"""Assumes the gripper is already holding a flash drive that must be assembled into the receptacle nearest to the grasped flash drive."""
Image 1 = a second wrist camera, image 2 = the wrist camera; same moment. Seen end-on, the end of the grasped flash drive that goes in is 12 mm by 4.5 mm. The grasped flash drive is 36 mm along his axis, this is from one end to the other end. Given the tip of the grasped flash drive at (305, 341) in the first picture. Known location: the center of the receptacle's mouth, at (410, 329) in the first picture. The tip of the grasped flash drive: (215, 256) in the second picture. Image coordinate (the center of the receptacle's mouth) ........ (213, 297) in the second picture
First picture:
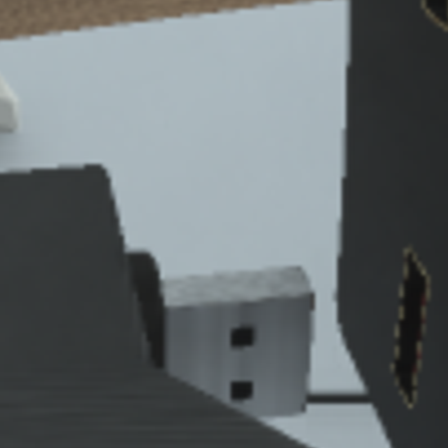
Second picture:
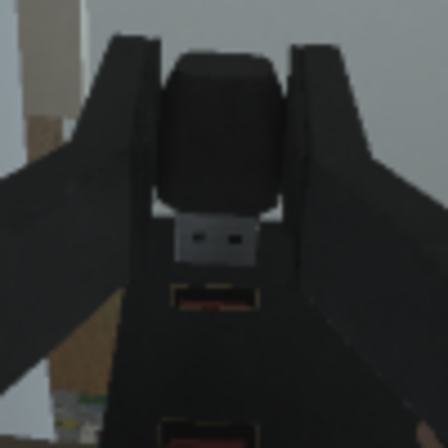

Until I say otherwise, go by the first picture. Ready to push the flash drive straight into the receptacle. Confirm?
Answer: Yes. It's lined up and straight, so guide it straight in.
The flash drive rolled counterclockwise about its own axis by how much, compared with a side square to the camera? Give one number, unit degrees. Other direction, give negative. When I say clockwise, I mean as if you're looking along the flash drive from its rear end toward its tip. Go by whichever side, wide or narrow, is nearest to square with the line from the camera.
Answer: -36
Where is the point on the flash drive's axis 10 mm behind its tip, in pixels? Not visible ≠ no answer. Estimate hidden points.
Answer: (184, 353)
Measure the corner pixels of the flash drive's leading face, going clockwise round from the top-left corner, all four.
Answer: (302, 264), (315, 293), (306, 416), (295, 384)
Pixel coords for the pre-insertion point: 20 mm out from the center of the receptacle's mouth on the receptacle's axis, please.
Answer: (174, 353)
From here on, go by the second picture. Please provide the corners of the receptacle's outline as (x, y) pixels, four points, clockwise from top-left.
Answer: (173, 285), (255, 289), (255, 309), (171, 305)
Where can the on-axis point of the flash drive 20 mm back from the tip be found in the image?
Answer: (220, 155)
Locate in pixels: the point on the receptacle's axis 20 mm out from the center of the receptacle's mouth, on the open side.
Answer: (217, 203)
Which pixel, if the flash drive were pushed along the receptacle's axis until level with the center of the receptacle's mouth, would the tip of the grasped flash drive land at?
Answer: (213, 298)
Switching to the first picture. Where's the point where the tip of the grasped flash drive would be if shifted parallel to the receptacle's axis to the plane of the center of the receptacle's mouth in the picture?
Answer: (411, 329)
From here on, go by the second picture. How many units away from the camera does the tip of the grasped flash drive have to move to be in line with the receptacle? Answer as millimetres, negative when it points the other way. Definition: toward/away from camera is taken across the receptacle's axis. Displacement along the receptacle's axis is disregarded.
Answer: 0
